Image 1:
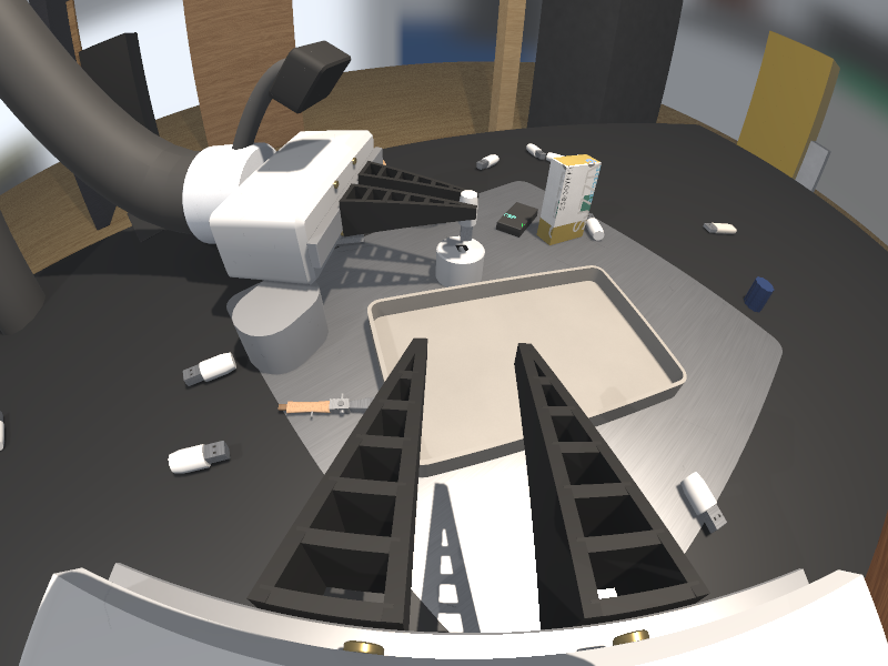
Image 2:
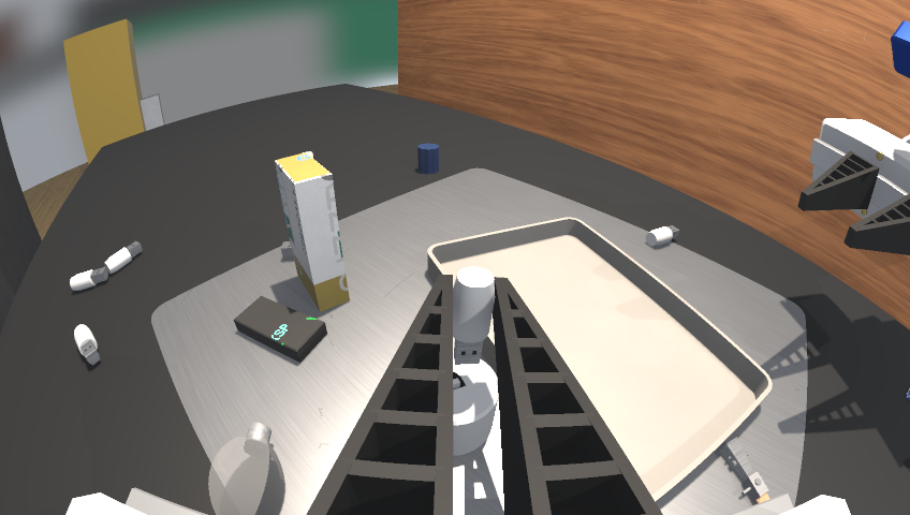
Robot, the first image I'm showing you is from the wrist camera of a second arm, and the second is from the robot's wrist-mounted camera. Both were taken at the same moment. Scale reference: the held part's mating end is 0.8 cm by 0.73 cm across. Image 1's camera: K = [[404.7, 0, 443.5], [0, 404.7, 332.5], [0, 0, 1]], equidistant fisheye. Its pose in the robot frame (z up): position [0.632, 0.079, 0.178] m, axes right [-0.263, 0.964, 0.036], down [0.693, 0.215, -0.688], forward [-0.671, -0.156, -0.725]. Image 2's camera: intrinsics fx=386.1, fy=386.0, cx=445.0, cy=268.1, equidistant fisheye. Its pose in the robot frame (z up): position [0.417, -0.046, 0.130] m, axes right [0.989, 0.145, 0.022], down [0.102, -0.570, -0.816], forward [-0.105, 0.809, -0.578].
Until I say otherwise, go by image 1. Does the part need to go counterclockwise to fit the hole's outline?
Yes
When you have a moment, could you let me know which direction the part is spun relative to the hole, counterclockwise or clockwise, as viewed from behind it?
Clockwise
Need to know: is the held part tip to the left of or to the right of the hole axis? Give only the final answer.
right
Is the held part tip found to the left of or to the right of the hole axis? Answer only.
right
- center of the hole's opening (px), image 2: [450, 381]
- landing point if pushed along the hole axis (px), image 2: [463, 377]
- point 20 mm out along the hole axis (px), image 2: [452, 342]
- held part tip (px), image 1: [465, 238]
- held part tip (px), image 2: [465, 356]
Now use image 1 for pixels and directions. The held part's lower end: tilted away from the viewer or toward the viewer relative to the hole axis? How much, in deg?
away, 1.5°
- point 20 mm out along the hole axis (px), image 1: [464, 222]
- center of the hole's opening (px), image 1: [462, 248]
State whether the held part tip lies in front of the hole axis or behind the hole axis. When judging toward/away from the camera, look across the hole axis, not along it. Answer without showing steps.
in front
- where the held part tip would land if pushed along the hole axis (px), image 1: [464, 252]
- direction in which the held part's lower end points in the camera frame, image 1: [-0.03, 0.67, 0.74]
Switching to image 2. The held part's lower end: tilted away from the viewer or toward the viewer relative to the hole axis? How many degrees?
0.0°
